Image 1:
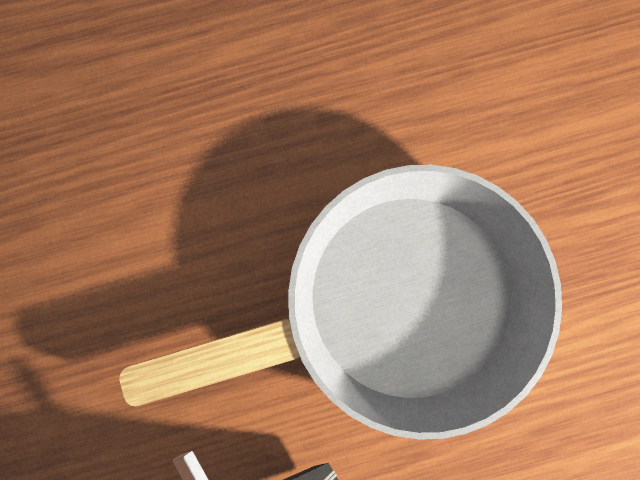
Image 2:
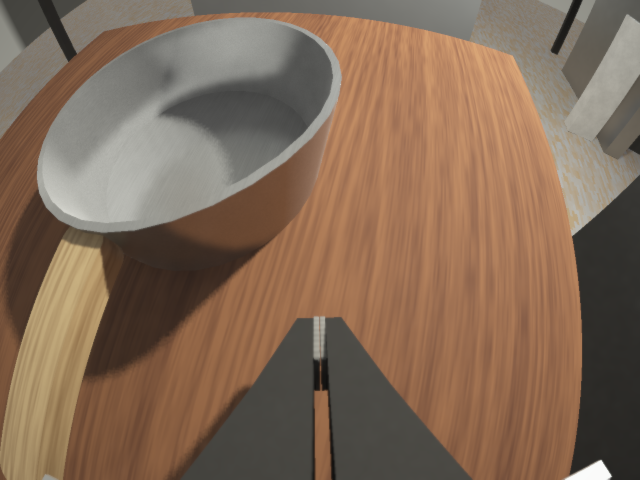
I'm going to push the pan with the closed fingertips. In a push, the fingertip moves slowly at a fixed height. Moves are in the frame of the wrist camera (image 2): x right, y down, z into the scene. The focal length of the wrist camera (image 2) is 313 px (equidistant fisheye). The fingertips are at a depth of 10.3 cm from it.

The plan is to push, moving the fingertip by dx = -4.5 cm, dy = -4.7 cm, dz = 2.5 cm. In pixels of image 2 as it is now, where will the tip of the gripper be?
(213, 201)

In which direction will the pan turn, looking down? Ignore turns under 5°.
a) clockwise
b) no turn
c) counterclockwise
b
